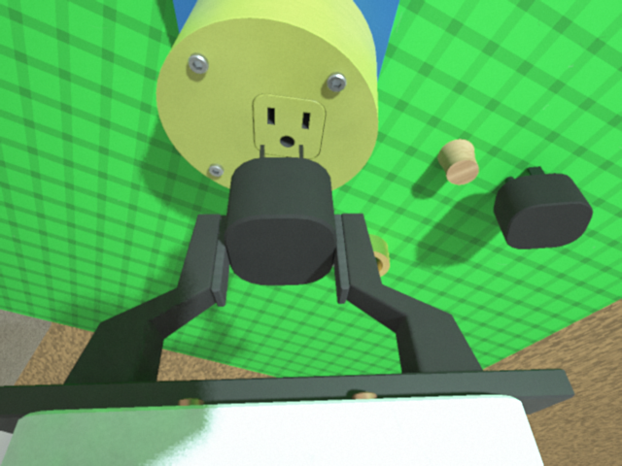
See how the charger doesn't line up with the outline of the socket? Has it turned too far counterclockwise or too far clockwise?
counterclockwise

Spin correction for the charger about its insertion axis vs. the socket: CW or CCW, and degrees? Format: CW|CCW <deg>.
CW 3

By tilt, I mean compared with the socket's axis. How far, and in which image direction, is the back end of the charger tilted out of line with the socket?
6° to the right

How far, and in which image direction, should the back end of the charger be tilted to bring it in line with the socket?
6° to the left

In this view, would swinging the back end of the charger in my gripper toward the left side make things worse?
No

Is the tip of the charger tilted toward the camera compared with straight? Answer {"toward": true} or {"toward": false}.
{"toward": false}

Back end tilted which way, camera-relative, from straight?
Toward the camera.

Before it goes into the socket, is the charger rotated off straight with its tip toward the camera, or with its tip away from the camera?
It's rotated with its tip away from the camera.
